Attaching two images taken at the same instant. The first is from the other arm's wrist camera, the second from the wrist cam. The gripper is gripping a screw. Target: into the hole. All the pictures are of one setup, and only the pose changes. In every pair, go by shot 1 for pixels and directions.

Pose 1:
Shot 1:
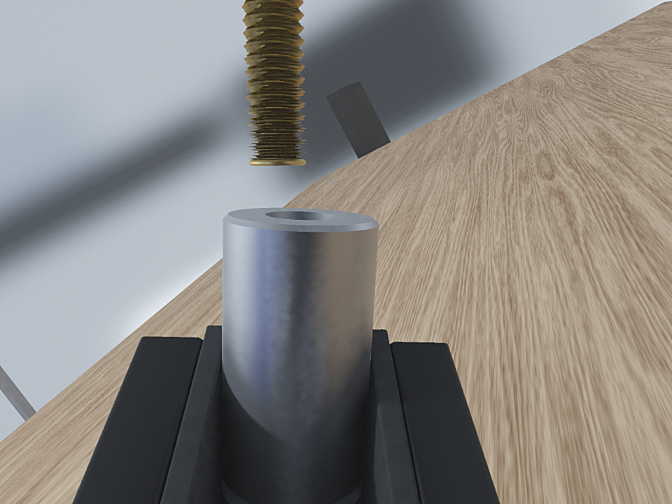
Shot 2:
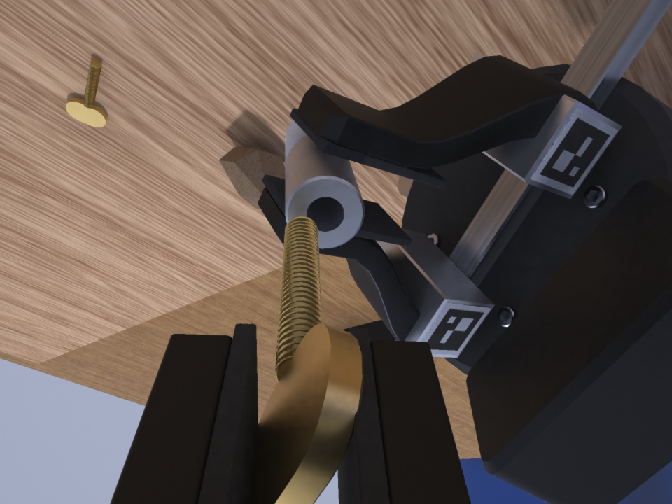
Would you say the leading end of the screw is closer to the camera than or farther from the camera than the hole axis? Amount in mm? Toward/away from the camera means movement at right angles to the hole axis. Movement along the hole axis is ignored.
farther, 3.2 mm
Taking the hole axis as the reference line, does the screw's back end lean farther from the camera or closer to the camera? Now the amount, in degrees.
farther, 1°

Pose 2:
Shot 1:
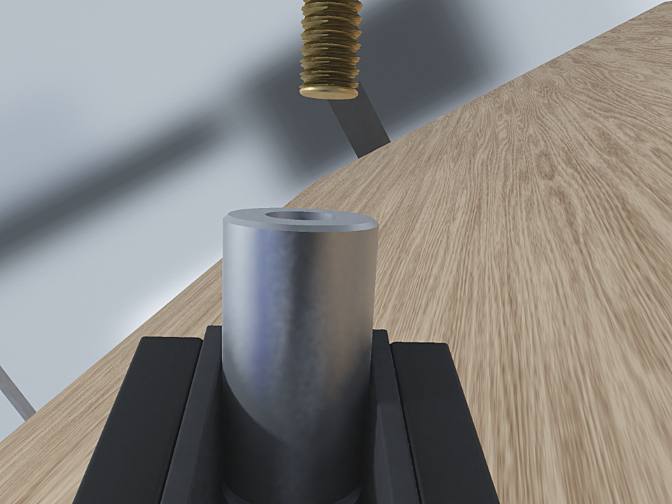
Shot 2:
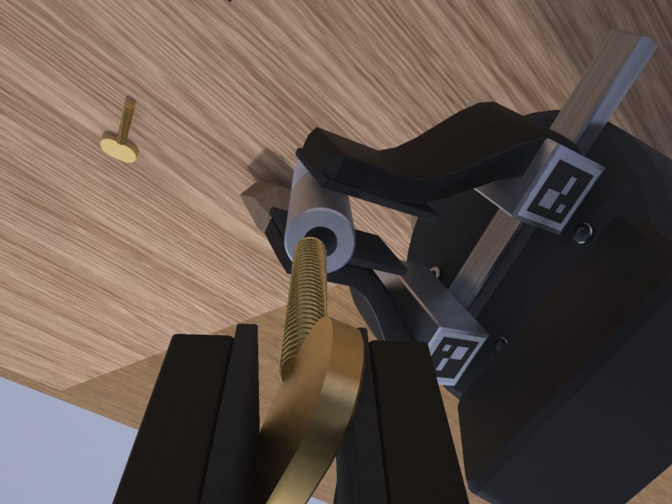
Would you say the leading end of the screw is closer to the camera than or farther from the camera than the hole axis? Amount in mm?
farther, 2.7 mm
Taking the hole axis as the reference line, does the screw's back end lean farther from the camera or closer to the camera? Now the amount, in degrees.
farther, 1°

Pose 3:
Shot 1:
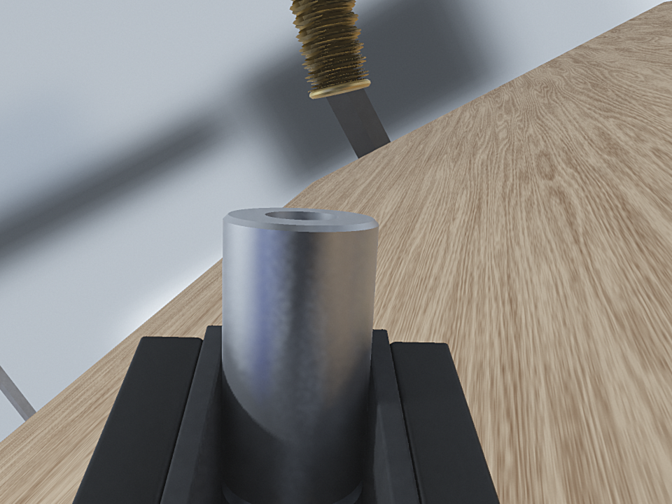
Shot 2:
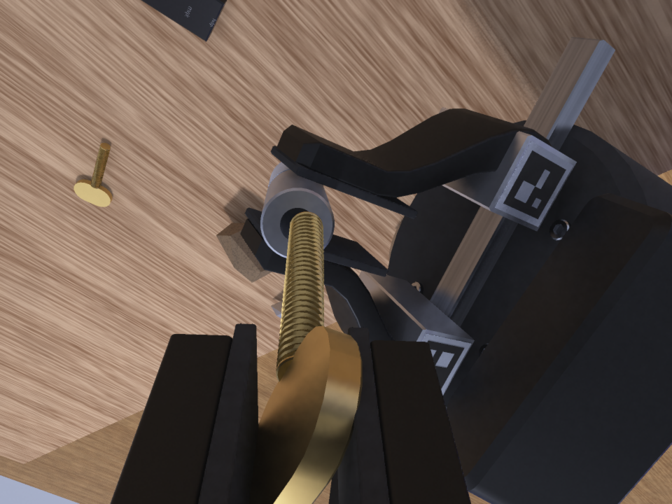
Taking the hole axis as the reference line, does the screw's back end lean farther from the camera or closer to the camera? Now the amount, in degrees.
closer, 4°
